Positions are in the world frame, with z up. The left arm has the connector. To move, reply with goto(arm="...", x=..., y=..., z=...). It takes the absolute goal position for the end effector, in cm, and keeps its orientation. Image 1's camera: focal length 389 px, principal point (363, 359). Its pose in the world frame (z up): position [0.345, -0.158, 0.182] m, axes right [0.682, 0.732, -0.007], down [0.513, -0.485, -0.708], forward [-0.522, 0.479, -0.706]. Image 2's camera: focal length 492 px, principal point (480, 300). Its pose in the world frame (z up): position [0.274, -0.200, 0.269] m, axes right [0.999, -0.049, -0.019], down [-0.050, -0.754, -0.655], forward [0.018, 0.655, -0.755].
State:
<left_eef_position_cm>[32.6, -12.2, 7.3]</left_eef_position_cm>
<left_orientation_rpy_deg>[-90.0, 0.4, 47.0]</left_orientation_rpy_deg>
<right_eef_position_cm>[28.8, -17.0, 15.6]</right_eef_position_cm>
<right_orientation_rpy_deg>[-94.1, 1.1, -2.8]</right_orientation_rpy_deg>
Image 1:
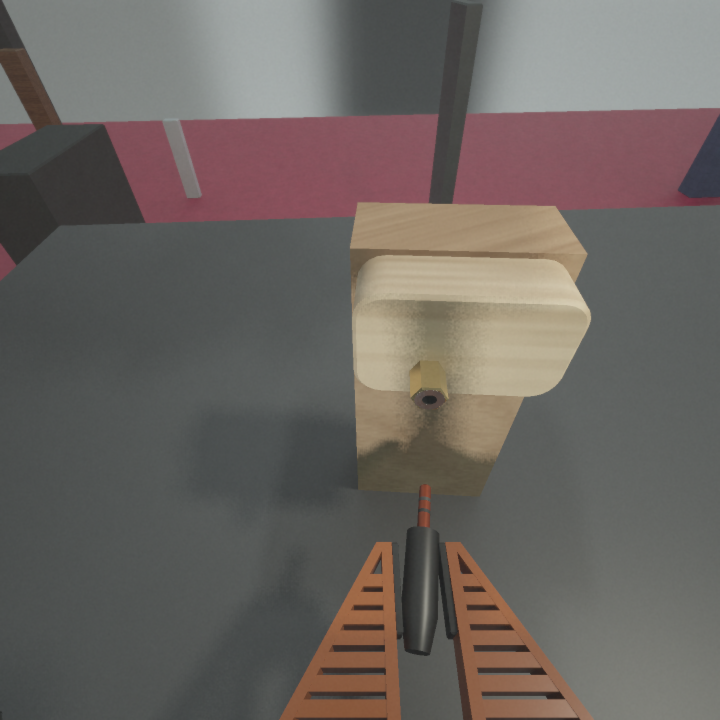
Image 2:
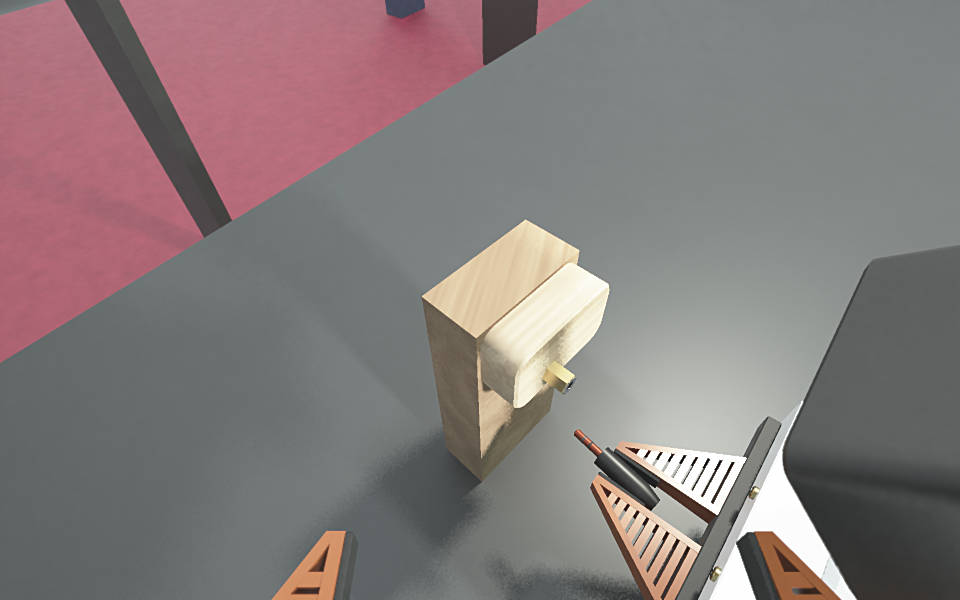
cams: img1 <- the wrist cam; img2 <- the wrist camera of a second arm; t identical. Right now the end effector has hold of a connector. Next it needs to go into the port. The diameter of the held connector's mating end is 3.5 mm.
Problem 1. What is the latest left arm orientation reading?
[-90.0, 0.4, 47.0]
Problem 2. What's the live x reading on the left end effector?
32.6 cm
